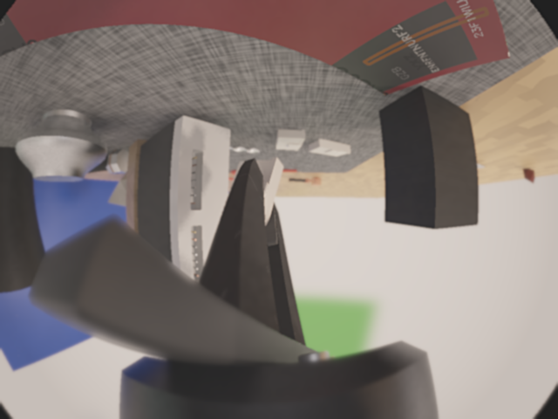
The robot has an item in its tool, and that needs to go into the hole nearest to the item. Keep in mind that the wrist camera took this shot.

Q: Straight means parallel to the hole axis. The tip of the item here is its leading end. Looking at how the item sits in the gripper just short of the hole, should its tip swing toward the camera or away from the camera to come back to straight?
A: Its tip should swing 7.6° away from the camera.
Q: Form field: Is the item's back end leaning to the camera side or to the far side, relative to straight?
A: The back end leans 7.6° to the far side.
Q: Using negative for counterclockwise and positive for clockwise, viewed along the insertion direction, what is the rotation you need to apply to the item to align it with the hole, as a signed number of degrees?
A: -22.9°
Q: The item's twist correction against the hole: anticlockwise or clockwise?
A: The twist correction is anticlockwise.
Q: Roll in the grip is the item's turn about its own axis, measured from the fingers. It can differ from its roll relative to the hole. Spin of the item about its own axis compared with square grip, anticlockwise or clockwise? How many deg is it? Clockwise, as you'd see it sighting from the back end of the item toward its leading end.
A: Anticlockwise, 19.8 degrees
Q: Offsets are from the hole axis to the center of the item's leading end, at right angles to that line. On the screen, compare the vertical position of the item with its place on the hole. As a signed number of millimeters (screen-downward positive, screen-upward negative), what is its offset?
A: +9.5 mm
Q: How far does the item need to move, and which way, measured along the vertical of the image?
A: 9.5 mm toward the top
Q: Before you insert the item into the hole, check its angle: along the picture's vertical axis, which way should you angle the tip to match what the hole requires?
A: Down
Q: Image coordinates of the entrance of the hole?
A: (196, 179)
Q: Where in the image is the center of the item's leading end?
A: (232, 195)
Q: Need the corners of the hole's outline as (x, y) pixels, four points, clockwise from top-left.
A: (192, 148), (203, 151), (201, 210), (190, 210)
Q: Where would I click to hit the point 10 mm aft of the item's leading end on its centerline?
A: (250, 197)
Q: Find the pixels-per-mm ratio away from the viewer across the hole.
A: 1.5
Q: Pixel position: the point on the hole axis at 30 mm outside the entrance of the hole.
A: (233, 174)
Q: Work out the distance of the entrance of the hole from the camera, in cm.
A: 11.5 cm
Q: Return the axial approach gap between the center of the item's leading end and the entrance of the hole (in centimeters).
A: 2.88 cm
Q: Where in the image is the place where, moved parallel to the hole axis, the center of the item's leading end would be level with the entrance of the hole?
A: (197, 197)
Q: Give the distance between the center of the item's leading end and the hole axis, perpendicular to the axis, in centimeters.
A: 0.95 cm
